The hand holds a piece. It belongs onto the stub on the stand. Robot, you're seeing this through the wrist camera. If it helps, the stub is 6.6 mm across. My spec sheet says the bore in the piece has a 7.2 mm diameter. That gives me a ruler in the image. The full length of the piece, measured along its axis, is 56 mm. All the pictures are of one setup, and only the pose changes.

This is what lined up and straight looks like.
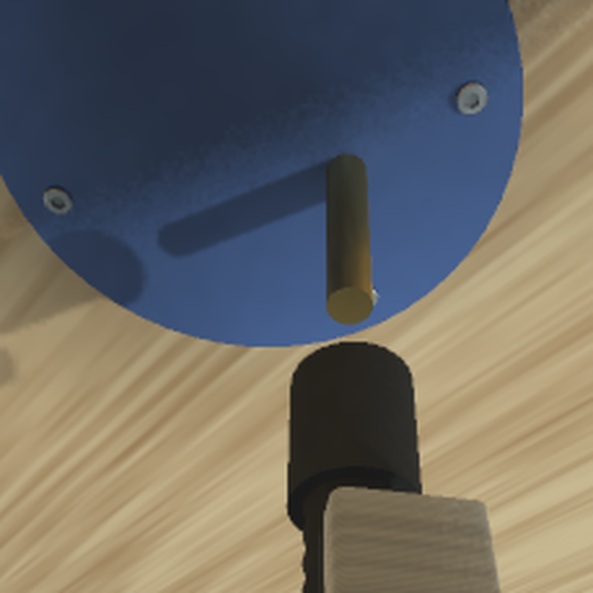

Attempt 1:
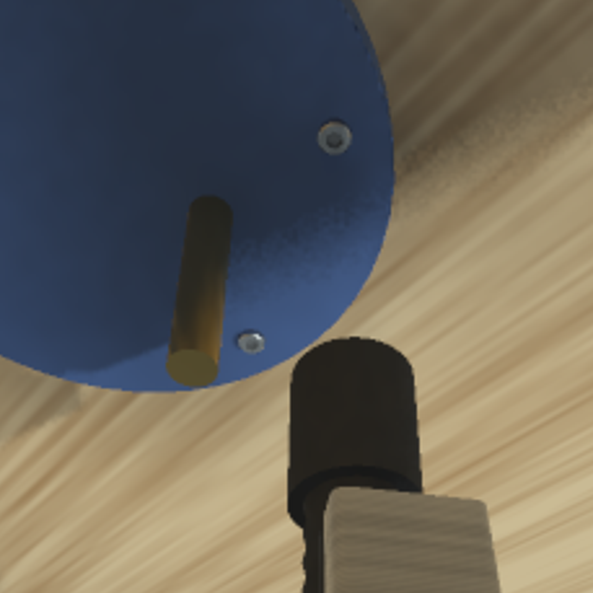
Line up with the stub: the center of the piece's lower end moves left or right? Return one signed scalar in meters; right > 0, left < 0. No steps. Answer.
-0.0206

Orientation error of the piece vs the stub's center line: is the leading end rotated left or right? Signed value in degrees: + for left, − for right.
0.1

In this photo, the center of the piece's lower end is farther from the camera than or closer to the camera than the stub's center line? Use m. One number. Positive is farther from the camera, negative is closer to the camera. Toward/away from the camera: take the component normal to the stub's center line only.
0.0001

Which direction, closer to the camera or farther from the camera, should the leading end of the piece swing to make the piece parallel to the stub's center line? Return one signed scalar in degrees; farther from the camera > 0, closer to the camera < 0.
1.3
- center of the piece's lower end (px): (352, 381)
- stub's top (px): (192, 368)

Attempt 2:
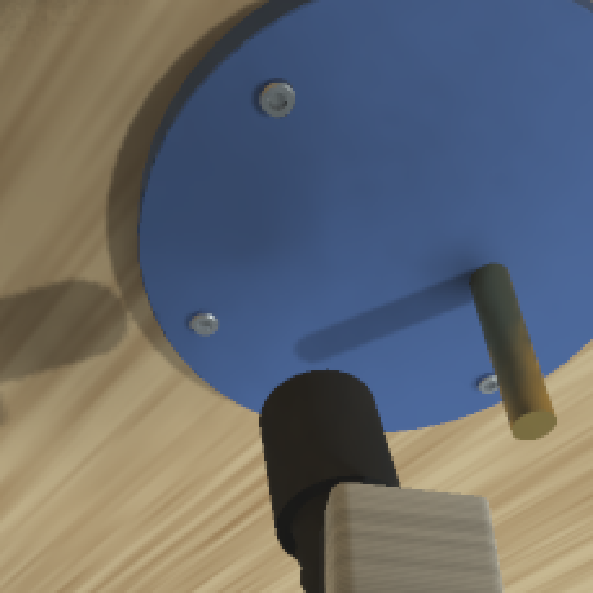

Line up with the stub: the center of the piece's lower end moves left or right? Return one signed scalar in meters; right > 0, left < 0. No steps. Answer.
0.0290

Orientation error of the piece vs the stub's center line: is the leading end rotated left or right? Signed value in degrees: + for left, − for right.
5.0

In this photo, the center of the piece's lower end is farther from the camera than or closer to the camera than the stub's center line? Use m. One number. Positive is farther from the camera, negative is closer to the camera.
-0.0149

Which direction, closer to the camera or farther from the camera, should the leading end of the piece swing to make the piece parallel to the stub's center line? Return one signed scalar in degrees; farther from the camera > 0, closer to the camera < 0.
-7.4
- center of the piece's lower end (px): (317, 416)
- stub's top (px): (533, 426)

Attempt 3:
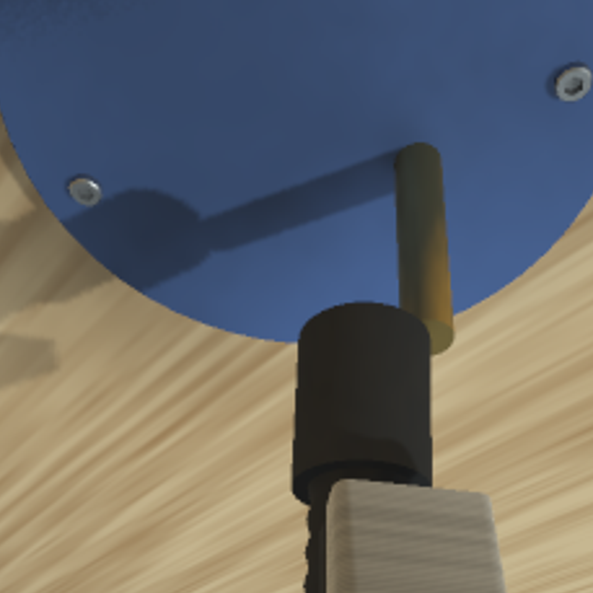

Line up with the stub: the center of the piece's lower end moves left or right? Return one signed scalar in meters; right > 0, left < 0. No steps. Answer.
0.0077

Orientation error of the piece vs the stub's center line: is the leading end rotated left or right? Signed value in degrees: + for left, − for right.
-1.8

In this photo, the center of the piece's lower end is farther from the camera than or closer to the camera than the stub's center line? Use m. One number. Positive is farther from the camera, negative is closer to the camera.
-0.0015

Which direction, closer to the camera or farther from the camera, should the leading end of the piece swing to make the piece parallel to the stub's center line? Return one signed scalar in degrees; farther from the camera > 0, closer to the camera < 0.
7.3
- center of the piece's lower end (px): (364, 341)
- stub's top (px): (427, 338)

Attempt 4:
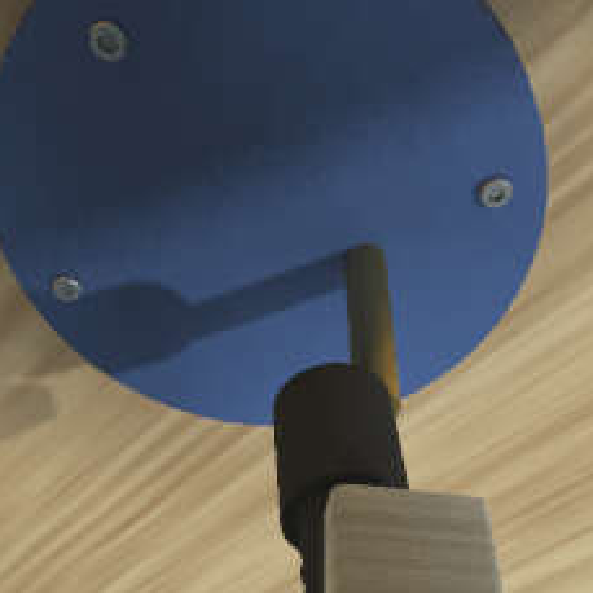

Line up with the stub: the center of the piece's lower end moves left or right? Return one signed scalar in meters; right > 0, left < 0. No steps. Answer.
0.0060

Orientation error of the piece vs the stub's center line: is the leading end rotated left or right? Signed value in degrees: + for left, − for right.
3.8

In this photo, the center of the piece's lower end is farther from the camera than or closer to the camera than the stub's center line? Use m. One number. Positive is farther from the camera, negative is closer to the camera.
-0.0013

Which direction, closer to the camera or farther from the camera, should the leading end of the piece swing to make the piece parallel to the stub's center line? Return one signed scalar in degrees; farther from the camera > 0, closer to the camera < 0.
-4.2
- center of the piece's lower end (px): (332, 409)
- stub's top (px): (376, 408)
